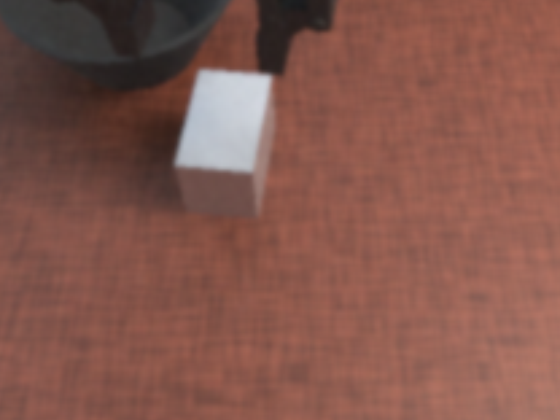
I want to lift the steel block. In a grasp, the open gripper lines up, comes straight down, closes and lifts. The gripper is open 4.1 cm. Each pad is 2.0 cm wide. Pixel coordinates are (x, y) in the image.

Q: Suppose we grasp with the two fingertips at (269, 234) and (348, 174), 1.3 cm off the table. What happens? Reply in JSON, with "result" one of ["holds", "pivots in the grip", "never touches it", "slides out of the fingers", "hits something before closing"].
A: {"result": "never touches it"}
